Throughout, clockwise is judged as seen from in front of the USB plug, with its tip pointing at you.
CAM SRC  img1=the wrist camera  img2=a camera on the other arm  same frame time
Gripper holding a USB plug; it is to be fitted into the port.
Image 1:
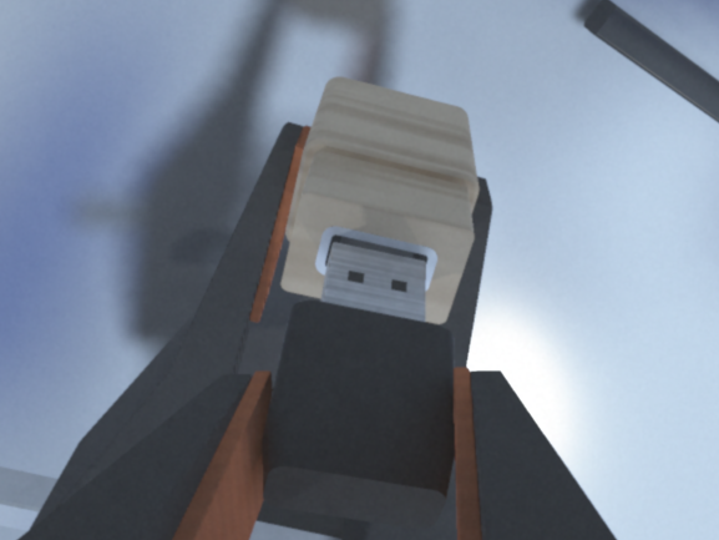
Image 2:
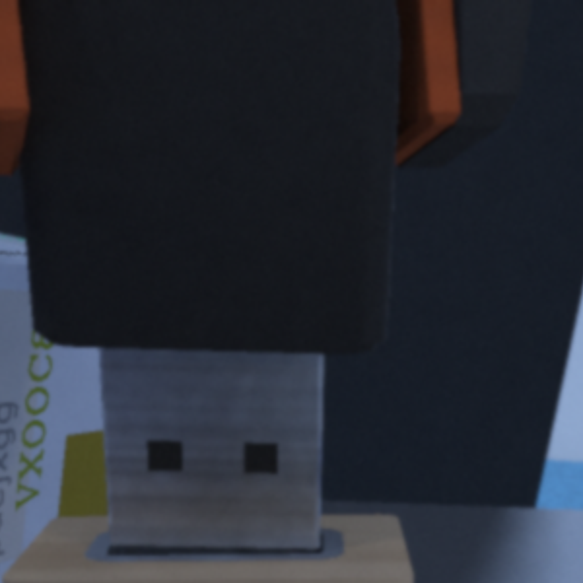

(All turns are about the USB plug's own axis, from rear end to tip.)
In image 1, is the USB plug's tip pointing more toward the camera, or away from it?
away
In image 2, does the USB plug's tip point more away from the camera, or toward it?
away
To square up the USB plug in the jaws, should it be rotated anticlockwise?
no
